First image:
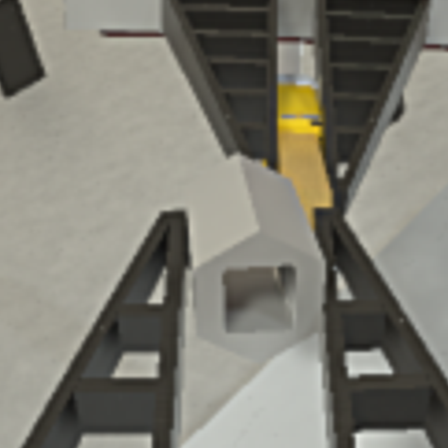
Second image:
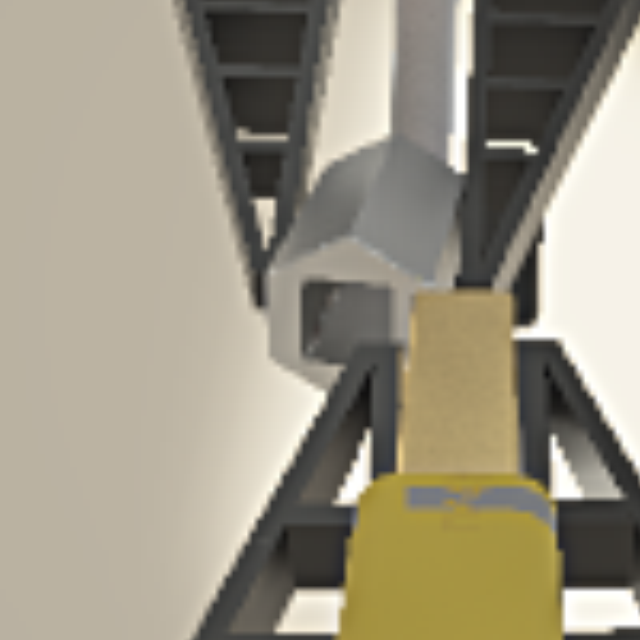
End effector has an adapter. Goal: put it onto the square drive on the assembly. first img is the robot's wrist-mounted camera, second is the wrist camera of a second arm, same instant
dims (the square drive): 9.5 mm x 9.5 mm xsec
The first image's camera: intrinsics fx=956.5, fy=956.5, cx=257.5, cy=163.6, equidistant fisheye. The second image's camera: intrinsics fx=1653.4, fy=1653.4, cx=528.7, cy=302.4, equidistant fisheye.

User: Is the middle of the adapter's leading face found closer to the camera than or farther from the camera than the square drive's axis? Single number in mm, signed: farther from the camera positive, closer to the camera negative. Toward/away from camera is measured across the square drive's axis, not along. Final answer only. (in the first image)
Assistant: -8.9
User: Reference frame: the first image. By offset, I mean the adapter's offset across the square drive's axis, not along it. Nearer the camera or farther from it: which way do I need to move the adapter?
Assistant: Farther from it.
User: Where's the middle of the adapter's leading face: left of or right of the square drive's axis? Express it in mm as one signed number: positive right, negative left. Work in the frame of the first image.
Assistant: -11.7
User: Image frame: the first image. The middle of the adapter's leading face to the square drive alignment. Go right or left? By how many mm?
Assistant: Right, 11.7 mm
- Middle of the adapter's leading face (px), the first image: (238, 210)
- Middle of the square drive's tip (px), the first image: (305, 213)
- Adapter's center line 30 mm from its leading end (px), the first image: (257, 288)
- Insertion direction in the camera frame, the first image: [-0.01, -0.32, 0.95]
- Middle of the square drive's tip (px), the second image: (463, 337)
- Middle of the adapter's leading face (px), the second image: (347, 323)
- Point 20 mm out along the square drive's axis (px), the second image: (466, 253)
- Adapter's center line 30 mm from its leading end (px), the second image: (389, 219)
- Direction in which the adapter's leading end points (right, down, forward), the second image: [-0.07, 0.42, -0.91]
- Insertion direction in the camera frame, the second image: [0.02, 0.42, -0.91]
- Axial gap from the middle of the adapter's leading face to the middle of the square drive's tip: 18.3 mm
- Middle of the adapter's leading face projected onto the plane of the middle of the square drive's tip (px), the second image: (332, 406)
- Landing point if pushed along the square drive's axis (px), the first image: (239, 173)
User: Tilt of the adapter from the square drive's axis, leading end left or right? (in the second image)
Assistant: Left
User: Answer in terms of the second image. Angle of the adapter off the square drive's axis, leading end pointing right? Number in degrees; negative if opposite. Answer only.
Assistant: -5.3
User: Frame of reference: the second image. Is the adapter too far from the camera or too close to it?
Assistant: Too far from the camera, by 9.0 mm.
